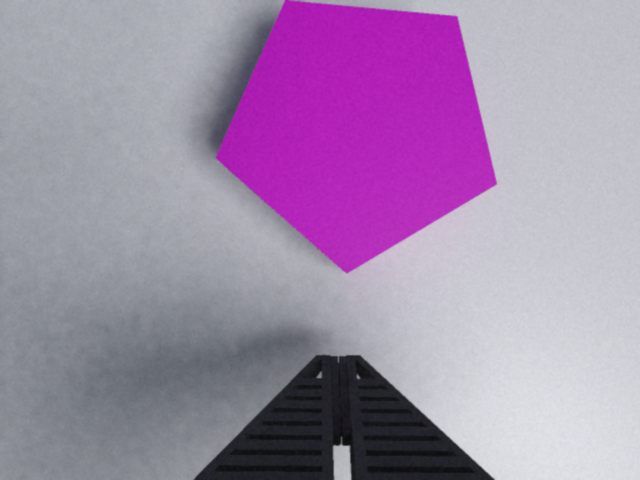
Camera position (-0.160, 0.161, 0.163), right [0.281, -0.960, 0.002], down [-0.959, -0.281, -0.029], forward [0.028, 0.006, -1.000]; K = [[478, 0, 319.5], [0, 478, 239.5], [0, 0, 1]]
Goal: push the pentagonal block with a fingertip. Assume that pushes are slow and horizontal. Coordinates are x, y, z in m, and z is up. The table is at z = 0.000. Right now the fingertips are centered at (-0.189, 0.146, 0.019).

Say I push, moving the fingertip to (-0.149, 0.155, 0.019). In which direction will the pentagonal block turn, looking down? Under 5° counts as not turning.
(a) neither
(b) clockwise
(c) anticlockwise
a
